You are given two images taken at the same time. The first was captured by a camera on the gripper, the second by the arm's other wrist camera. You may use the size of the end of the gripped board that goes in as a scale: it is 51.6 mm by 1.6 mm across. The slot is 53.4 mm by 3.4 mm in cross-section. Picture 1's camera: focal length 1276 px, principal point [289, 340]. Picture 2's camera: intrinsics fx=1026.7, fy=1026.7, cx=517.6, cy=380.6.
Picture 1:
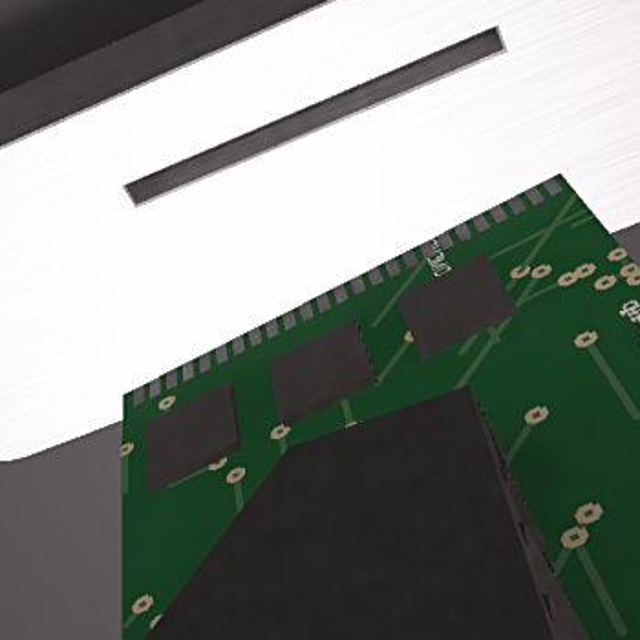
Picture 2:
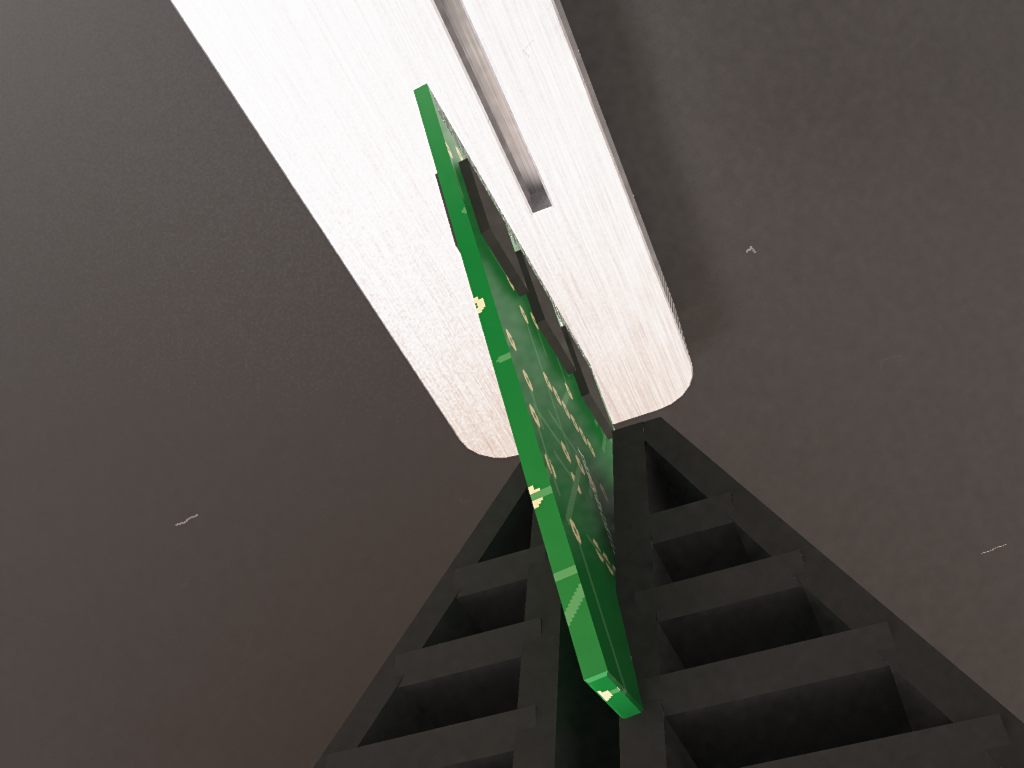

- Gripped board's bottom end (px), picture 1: [338, 291]
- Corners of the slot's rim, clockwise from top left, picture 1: [124, 186], [496, 27], [504, 50], [136, 205]
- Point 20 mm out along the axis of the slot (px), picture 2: [488, 146]
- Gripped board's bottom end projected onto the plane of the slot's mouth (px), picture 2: [493, 80]
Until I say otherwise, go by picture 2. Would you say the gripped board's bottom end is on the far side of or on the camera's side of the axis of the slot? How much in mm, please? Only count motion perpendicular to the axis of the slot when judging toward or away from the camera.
1.0 mm to the far side
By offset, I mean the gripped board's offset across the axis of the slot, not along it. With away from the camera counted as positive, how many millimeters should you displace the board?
-1.0 mm
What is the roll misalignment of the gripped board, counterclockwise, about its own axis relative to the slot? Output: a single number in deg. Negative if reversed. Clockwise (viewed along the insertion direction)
+2
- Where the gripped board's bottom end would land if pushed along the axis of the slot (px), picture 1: [315, 107]
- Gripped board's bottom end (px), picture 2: [515, 247]
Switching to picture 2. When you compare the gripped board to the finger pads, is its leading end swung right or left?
Left
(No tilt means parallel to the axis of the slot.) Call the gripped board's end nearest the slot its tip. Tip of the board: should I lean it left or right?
Right.
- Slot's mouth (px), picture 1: [309, 120]
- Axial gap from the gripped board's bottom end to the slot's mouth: 41.8 mm
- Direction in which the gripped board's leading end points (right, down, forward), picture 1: [-0.11, -0.48, 0.87]
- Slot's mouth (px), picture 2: [480, 75]
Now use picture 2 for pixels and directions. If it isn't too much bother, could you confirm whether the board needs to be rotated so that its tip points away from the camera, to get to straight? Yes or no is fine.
Yes
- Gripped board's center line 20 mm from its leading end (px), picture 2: [556, 366]
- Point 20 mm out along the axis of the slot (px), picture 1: [318, 199]
